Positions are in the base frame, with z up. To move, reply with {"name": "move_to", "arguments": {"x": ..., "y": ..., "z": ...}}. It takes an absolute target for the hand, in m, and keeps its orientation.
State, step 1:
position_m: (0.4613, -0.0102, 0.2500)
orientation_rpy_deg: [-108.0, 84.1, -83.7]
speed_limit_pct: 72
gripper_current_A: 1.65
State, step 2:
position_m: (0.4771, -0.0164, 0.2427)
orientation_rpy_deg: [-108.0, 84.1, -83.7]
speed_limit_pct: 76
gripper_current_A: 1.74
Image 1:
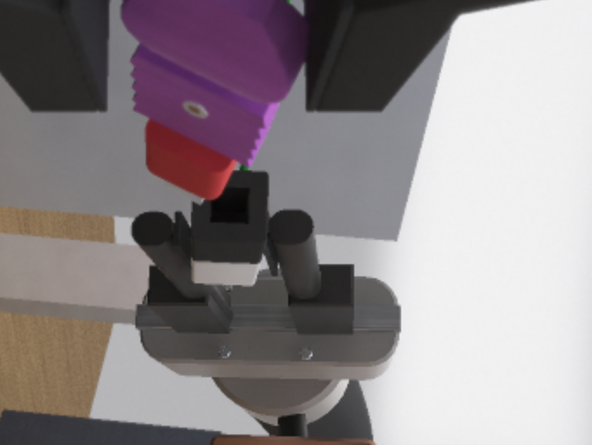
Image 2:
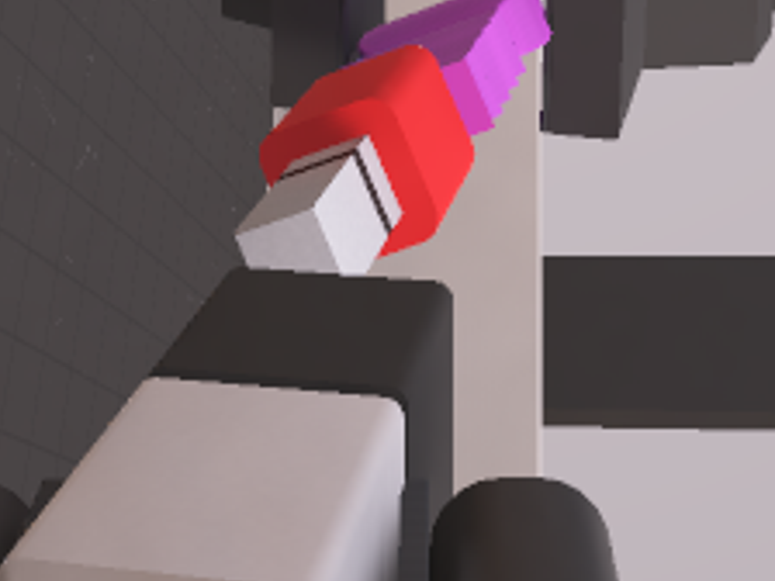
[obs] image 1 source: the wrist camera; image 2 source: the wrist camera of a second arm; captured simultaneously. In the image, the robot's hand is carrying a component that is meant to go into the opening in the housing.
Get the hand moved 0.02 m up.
{"name": "move_to", "arguments": {"x": 0.4771, "y": -0.0164, "z": 0.2627}}

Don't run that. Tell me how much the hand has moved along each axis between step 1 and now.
(0.0158, -0.0062, -0.0073)
